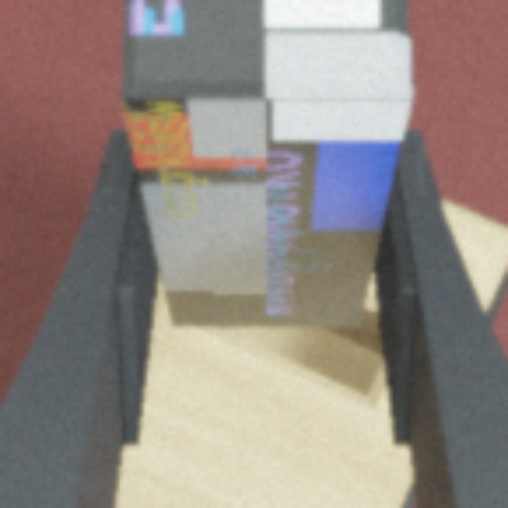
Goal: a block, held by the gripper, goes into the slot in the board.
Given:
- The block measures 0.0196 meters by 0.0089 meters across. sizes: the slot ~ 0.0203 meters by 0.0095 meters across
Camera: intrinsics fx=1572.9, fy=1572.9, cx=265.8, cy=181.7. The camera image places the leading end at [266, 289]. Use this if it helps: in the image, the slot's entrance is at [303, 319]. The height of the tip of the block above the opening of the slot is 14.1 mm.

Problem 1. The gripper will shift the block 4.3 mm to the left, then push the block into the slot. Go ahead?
No. That move goes the wrong way. Twist the block 25.3° clockwise, as seen from its upper end. Move the block 4.3 mm to the right. Then slide it straight in.
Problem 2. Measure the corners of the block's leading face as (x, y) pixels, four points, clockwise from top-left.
[183, 258], [349, 258], [350, 321], [181, 321]
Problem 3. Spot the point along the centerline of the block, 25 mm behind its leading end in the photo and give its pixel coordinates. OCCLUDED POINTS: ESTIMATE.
[266, 214]
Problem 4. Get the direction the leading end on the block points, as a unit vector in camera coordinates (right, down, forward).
[0.00, 0.34, 0.94]
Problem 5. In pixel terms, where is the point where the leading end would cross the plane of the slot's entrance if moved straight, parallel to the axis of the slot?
[266, 323]
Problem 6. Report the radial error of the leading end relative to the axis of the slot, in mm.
4.3
